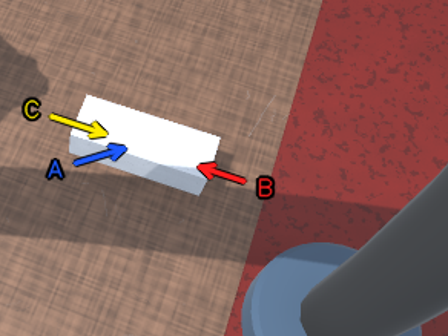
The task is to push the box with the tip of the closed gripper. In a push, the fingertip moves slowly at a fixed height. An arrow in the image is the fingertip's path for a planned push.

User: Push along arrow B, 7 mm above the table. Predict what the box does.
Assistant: It slides along with almost no turn.
